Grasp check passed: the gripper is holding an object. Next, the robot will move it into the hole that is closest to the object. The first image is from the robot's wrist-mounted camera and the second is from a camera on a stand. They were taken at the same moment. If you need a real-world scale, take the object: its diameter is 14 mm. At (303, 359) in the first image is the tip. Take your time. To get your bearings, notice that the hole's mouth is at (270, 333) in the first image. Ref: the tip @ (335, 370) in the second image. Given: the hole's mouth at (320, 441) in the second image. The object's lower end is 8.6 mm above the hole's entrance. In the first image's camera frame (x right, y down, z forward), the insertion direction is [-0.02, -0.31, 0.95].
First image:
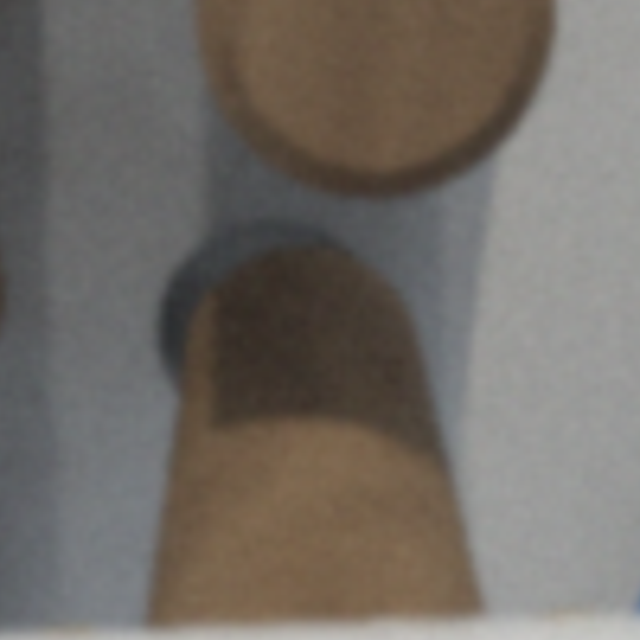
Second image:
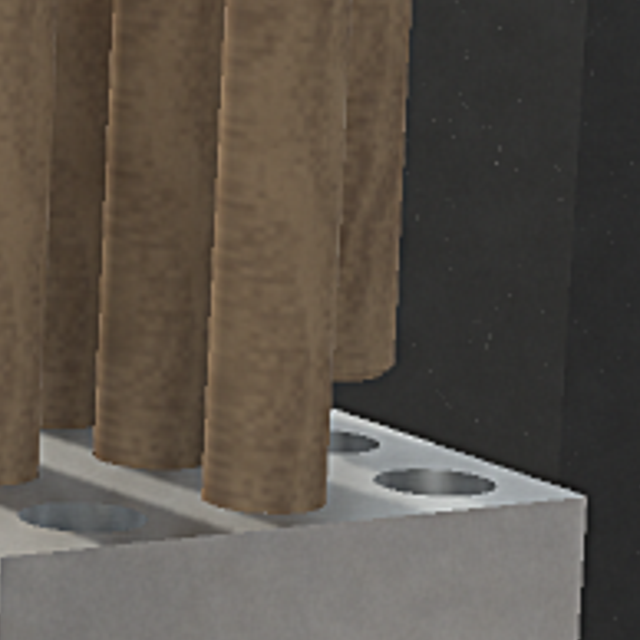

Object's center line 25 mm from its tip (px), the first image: (307, 454)
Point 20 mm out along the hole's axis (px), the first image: (278, 394)
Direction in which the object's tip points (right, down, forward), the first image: [0.01, -0.33, 0.94]
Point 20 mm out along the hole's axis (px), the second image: (328, 278)
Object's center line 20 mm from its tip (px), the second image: (342, 207)
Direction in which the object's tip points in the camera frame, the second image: [-0.04, 0.99, 0.16]
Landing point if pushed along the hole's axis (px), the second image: (331, 440)
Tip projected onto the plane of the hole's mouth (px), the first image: (298, 334)

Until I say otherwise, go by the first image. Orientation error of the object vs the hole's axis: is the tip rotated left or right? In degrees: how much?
1 degree right

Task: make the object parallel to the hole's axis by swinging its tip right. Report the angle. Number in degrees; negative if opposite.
-1

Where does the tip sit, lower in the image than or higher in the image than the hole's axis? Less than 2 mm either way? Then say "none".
none

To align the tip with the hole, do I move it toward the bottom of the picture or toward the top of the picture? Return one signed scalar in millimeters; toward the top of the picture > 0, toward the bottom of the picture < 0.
0.1

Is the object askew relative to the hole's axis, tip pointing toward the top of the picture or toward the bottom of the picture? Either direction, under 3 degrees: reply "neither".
neither
